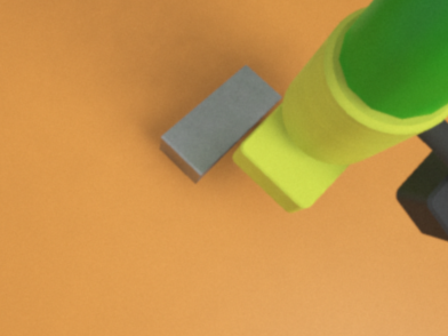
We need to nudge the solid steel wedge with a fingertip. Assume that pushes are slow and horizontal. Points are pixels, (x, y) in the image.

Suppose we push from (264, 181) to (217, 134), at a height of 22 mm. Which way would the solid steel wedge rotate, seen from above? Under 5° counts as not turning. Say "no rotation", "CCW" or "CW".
no rotation
